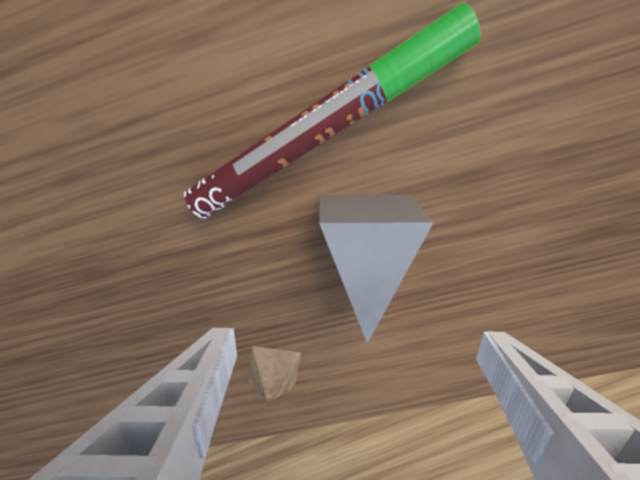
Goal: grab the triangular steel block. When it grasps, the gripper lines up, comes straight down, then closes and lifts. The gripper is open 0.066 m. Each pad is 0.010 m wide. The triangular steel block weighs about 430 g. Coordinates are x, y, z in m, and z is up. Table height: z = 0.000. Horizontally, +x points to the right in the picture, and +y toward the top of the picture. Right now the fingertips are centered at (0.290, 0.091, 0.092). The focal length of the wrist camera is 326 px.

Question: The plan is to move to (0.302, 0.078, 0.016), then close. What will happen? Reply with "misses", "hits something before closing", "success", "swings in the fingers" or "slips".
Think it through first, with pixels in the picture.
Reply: Open fingertips: (299, 252) and (432, 253)
Their height above the table: 0.016 m
Way in: clear.
The fingers overlap it by 0.021 m from their tips.
Width at the pads: 0.031 m
Once gripped, the pads press on it about 20° from head-on.
Weight: about 430 g
Center of mass: (367, 248), 0.004 m horizontally from the middle of where it's gripped
The pads can hold that.
Answer: success

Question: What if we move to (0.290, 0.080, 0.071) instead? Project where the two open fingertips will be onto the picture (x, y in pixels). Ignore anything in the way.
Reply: (253, 323) and (446, 326)

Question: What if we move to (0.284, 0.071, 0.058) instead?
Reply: (246, 319) and (416, 321)

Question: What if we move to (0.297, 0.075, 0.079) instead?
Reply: (269, 349) and (472, 352)

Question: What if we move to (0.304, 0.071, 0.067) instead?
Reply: (294, 335) and (475, 338)

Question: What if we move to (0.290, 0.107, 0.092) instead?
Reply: (228, 292) and (493, 295)

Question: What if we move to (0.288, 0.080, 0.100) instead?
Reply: (226, 394) and (476, 398)
